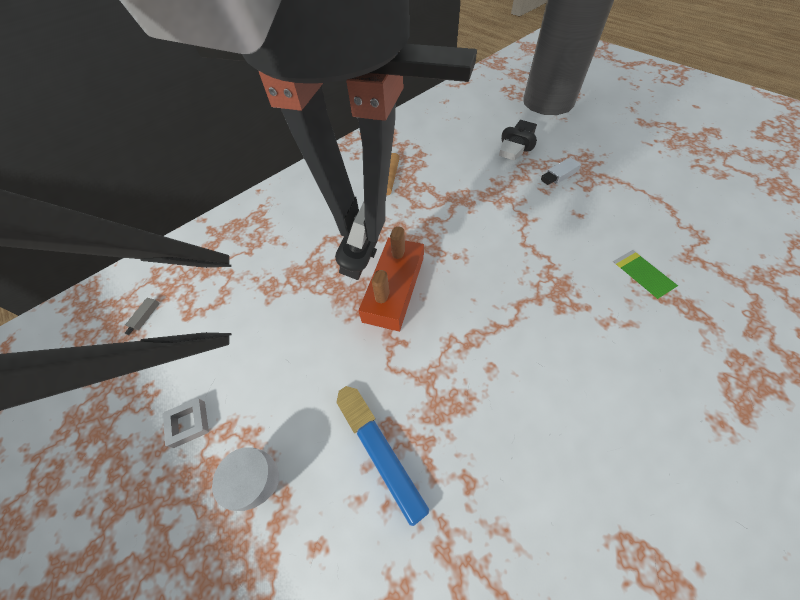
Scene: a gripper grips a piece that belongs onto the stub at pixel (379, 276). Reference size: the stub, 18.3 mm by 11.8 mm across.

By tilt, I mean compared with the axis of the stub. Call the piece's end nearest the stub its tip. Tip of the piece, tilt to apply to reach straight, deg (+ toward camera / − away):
9°
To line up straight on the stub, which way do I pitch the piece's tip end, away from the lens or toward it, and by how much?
Toward the lens, 9°
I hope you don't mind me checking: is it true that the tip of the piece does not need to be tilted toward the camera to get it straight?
No
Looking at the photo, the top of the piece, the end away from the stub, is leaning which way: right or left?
right
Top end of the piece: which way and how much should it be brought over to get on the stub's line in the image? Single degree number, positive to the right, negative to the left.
-15°
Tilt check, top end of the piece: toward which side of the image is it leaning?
Right
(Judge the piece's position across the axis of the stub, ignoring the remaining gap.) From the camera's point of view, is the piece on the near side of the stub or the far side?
The far side.
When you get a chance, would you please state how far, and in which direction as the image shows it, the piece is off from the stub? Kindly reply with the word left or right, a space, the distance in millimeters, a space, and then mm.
left 20 mm
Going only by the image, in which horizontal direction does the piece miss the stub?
Leftward
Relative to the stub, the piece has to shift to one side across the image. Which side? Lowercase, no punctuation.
right
